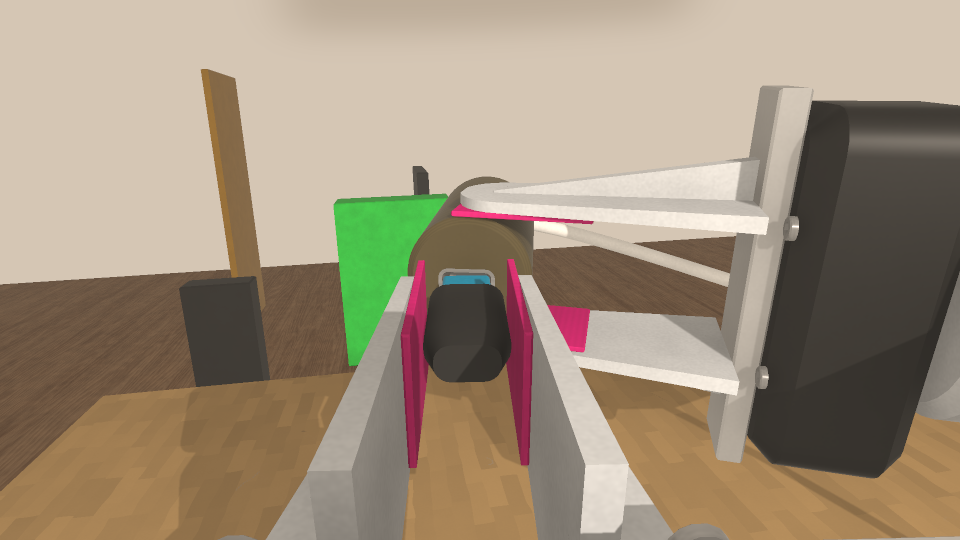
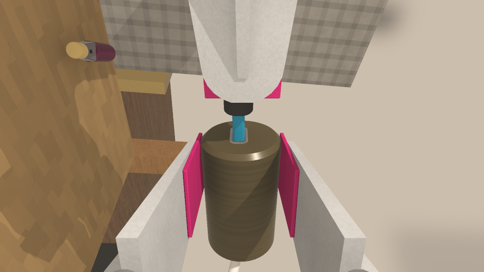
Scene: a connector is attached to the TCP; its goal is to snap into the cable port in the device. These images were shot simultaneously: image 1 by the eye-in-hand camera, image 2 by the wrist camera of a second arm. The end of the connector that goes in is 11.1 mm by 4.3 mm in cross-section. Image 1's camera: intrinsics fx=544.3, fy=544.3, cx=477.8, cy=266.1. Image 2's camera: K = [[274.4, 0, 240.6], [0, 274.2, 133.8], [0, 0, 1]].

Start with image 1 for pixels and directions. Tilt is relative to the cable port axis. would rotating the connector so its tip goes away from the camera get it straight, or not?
no
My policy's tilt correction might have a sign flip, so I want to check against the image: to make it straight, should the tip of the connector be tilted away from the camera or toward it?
The tip should be tilted toward the camera.
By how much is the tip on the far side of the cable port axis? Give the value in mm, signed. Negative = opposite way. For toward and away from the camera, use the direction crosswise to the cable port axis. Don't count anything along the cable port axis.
0
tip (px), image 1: (466, 283)
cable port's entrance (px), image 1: (466, 282)
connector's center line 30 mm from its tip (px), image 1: (467, 343)
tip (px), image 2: (238, 133)
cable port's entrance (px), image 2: (238, 134)
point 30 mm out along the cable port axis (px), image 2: (238, 53)
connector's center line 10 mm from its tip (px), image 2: (238, 109)
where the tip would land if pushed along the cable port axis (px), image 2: (238, 134)
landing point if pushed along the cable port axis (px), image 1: (466, 282)
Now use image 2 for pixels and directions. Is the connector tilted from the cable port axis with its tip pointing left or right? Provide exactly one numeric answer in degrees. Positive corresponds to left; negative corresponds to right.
0
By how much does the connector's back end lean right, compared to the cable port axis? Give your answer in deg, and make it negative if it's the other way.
0
